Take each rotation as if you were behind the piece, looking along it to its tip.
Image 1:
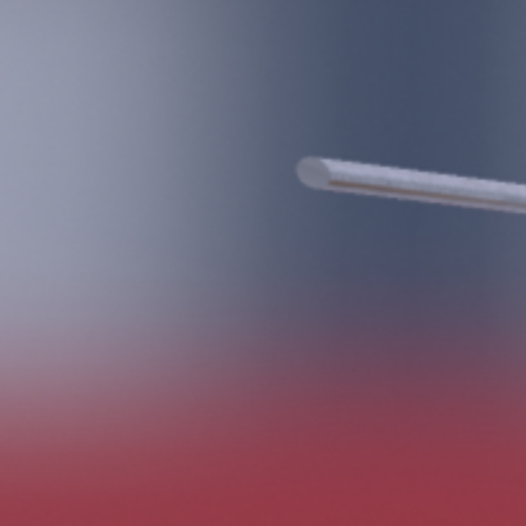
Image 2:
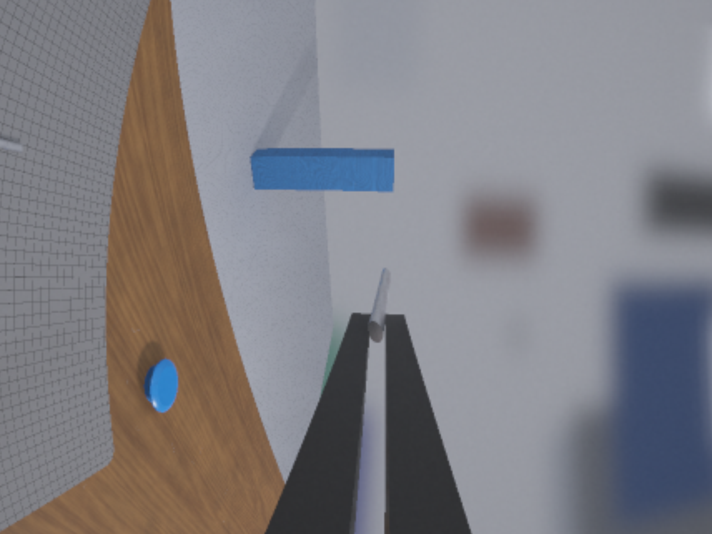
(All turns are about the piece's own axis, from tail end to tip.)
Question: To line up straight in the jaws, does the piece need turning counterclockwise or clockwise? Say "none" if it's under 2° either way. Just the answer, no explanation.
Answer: Clockwise
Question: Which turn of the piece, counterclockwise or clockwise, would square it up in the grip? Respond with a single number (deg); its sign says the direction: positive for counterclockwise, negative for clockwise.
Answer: -19
